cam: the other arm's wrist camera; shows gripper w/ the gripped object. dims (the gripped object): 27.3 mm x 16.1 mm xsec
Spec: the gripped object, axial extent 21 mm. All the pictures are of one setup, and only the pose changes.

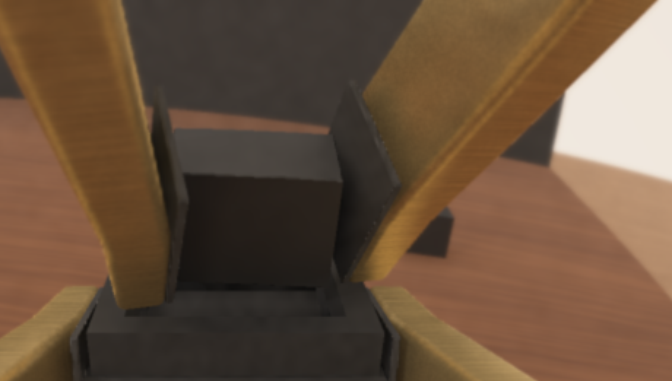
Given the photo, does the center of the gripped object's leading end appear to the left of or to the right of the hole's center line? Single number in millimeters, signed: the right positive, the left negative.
2.6

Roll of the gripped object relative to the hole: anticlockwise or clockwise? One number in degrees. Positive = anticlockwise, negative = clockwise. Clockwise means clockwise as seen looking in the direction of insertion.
-2.4

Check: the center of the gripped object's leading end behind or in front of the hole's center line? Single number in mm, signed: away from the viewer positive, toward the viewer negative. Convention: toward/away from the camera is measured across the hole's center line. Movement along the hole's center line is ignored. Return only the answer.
-0.1

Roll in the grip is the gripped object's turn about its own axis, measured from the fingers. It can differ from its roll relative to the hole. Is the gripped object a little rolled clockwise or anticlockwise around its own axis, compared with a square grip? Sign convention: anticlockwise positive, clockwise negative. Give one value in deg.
-16.6

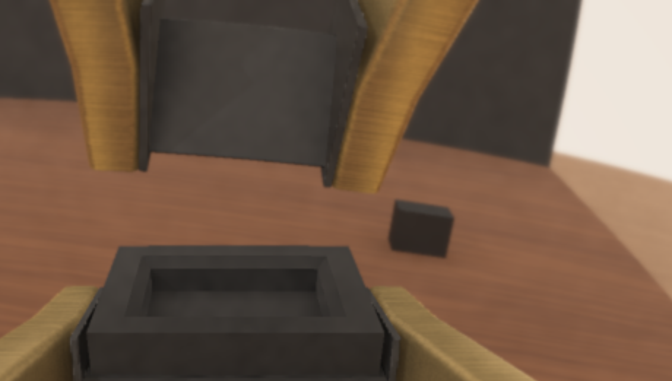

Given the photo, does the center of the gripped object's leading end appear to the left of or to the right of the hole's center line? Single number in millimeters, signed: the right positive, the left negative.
0.0

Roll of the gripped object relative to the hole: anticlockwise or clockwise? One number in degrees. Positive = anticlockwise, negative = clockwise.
1.2

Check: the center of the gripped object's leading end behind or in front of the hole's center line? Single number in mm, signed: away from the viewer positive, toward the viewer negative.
-2.3

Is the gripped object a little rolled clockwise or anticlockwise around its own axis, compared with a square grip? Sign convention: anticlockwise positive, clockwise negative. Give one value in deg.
0.0

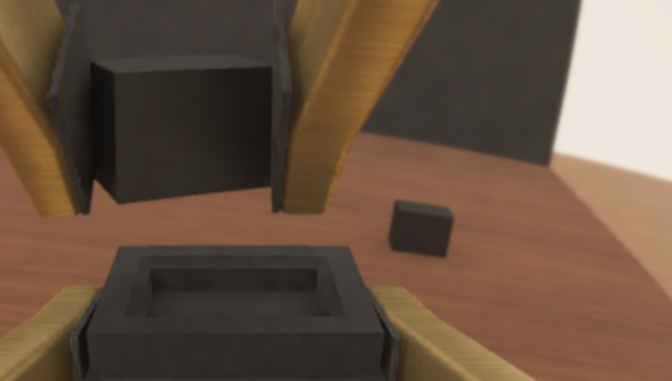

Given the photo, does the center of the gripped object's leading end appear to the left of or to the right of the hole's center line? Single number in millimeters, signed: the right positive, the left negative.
-9.6

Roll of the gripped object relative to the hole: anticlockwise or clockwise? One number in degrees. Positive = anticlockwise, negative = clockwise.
24.7

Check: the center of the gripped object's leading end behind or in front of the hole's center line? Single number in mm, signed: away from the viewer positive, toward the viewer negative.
2.7

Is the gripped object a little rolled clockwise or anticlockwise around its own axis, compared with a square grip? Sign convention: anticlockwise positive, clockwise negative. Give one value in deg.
24.6

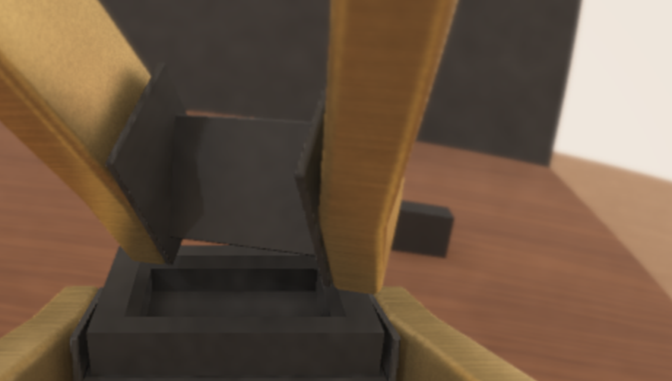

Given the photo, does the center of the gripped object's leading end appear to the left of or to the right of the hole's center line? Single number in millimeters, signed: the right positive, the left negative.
4.3

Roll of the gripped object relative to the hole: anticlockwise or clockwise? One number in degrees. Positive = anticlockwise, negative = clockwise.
-22.6

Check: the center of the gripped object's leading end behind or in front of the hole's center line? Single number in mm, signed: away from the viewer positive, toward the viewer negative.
-0.5

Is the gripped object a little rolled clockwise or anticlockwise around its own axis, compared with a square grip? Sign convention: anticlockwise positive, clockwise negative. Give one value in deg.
0.7

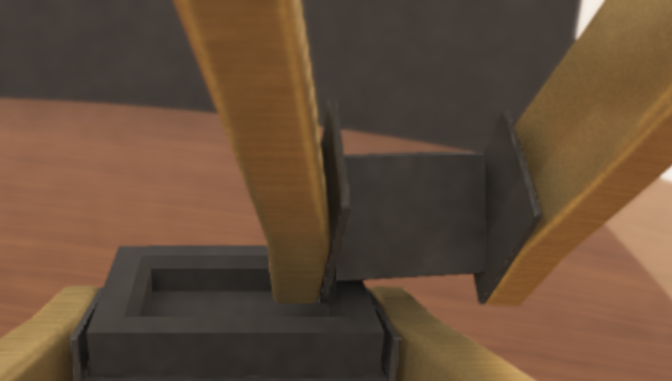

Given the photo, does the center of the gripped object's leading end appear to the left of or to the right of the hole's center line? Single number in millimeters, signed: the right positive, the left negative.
30.7

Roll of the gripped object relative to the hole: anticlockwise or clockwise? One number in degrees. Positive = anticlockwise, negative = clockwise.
0.0

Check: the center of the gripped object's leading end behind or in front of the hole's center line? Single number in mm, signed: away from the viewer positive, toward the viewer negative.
4.9

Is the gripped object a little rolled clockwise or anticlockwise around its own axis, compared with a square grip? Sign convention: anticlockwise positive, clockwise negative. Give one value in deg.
-0.5

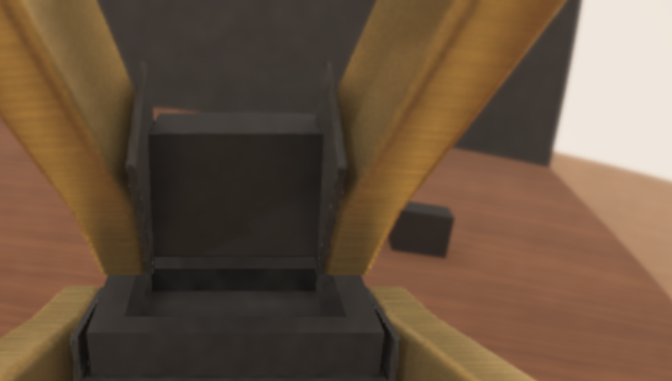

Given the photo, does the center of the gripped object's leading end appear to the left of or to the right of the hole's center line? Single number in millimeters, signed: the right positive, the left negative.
0.0

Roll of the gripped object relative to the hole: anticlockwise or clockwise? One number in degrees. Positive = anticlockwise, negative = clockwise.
0.0

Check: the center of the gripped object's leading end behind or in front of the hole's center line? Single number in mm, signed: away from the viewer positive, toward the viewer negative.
0.0

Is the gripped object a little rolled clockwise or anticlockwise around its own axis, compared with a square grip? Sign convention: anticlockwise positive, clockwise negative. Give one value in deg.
0.0

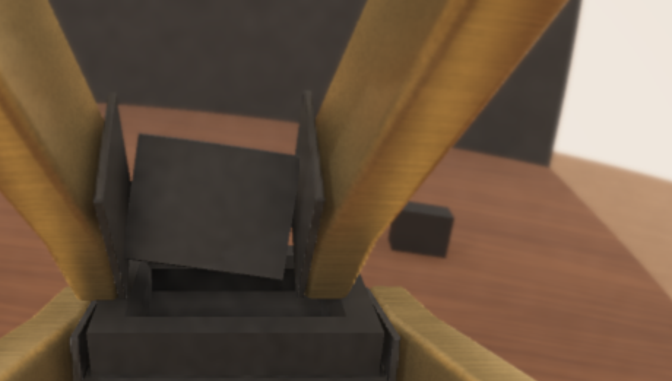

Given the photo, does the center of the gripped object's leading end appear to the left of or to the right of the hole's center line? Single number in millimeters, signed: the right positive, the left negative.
-5.8

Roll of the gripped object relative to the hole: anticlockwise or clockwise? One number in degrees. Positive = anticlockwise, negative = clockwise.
0.8

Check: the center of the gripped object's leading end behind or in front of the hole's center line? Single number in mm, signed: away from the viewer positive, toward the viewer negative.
-0.1

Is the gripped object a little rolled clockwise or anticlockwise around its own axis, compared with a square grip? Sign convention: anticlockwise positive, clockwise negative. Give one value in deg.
1.1

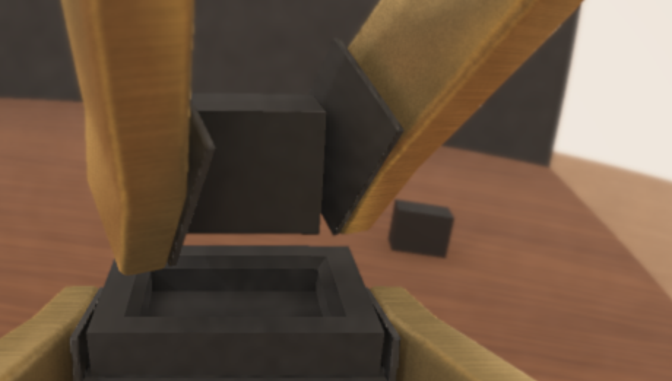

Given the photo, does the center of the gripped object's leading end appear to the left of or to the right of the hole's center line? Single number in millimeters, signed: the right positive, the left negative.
0.6

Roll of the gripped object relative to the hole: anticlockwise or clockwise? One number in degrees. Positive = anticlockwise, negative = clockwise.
0.0

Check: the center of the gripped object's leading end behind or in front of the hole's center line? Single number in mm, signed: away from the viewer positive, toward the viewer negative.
2.6

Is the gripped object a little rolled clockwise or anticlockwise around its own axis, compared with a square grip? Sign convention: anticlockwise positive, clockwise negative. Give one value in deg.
-26.0
